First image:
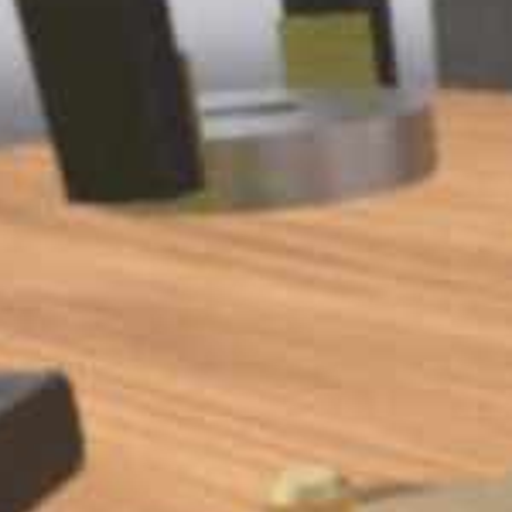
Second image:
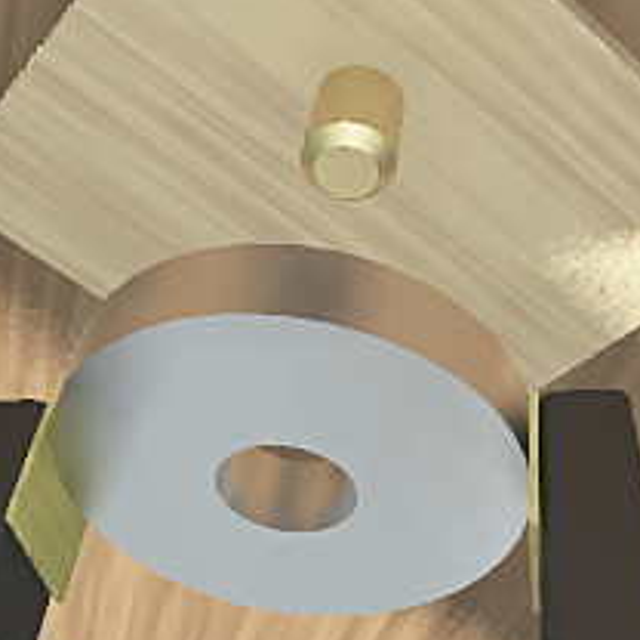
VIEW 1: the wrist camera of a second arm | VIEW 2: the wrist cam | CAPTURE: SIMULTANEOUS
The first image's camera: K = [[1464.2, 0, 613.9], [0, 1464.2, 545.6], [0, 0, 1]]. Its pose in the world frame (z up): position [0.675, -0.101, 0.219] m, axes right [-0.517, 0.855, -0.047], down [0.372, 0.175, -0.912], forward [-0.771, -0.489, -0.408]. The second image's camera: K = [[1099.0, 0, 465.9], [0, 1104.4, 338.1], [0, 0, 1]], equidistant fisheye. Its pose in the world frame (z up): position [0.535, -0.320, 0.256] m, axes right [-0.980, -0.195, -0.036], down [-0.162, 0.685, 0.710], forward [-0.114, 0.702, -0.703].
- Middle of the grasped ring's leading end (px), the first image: (261, 180)
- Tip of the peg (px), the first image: (306, 475)
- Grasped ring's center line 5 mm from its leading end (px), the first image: (255, 140)
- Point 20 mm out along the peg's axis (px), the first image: (286, 334)
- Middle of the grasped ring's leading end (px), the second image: (298, 419)
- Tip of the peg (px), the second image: (346, 172)
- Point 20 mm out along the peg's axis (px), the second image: (325, 281)
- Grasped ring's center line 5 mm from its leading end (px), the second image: (291, 459)
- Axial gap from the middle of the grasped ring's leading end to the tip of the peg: 40 mm
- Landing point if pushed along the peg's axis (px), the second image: (345, 169)
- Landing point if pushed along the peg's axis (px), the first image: (303, 475)
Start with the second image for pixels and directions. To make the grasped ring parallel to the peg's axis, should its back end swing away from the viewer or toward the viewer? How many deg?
0 degrees
